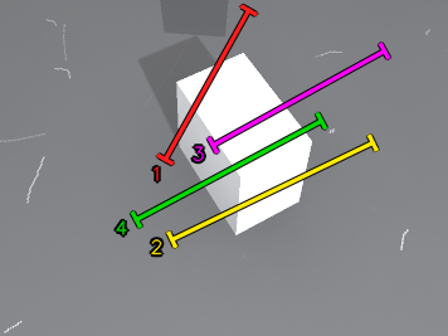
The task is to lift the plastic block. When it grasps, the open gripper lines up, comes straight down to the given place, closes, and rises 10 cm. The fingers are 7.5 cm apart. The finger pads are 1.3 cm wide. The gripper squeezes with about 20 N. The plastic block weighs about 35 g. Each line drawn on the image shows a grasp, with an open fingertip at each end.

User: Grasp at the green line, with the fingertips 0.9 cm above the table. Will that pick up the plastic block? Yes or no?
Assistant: Yes
